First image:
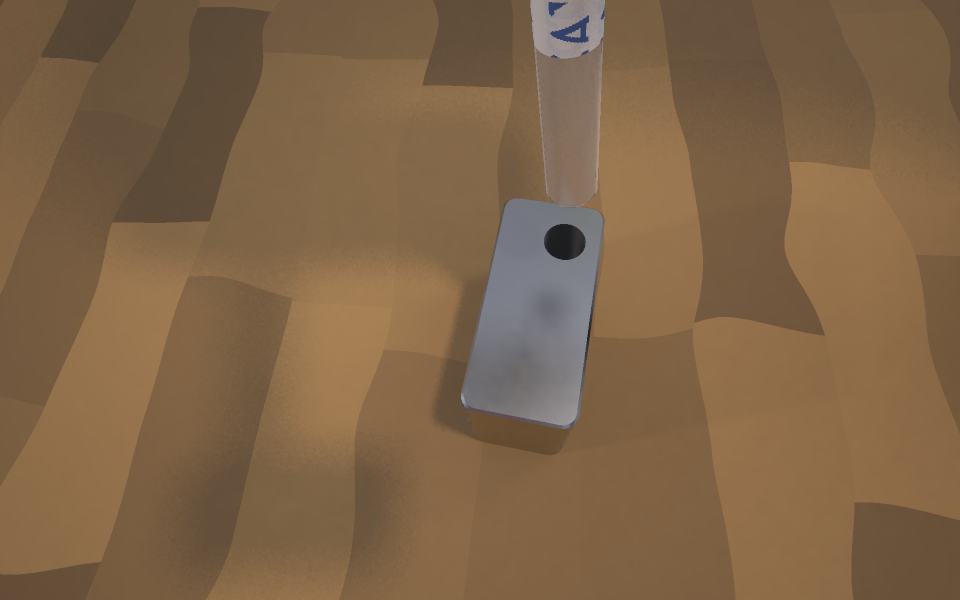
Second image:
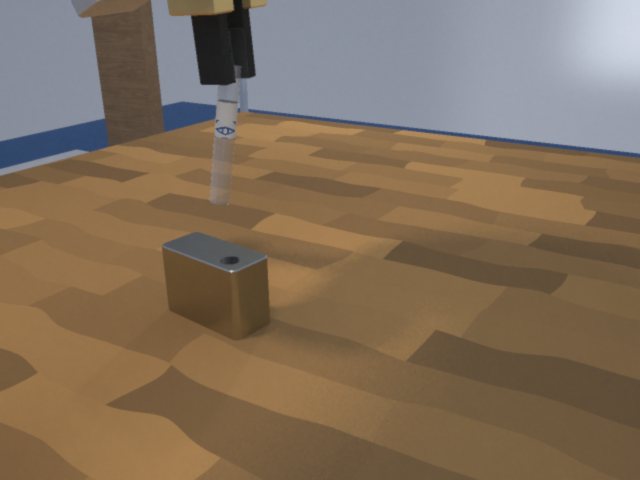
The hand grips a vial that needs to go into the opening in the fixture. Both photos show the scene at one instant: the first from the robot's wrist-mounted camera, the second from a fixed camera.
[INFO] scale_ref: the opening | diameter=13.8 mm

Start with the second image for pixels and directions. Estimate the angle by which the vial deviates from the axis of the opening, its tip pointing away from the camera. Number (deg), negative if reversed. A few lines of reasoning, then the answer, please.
If it were straight, the vial would be seen about 72° from end-on
It's seen about 74° from end-on
Its back end leans 74 - 72 = 2° away from the camera, so its tip points towards the camera
Answer: -2
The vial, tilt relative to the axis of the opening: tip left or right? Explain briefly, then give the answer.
Tip at (219, 203)
50 mm back along its center line: (225, 126)
If it were straight, that would be at (213, 127)
The difference has a component of 11.9 px right
At about 1.61 px/mm, that's 11.9 / 1.61 = 7.4 mm
Its back end leans asin(7.4 / 50) = 9° that way, so its tip points left
Answer: Left
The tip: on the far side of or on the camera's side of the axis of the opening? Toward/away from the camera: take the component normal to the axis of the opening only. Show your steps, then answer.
The second image: tip at (219, 203), opening at (230, 260)
The first image: tip at (571, 189), opening at (564, 241)
Let g be the gap along the axis, d the offset away from the second image's camera, and s the offset to the right in the second image
s ≈ -4.2 mm
In the second image it looks 37.9 mm out along the axis: 0.92 g + 0.4 d = 37.9
In the first image it looks 13.5 mm out along the axis: 0.52 g - 0.66 d + 0.55 s = 13.5
Solving: g = 38.4 mm, d = 6.3 mm
Answer: Far side
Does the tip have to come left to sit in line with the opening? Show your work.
Tip at (219, 203), opening at (230, 260)
Gap along the axis ≈ 38.6 mm
Pushed straight in, it lands at (223, 257)
Its miss has a component of 6.4 px left
Scale that way ≈ 1.5 px/mm
Offset = 6.4 / 1.5 = 4.3 mm
Answer: No
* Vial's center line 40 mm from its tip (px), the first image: (568, 53)
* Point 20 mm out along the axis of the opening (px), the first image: (571, 207)
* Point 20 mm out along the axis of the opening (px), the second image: (228, 232)
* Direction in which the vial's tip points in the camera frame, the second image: [-0.13, 0.94, 0.32]
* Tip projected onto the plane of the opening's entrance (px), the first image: (558, 260)
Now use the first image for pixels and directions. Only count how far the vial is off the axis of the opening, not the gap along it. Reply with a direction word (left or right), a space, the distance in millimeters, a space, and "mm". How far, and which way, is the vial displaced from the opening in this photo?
left 0.8 mm
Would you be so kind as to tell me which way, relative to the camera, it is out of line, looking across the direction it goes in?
Toward the camera
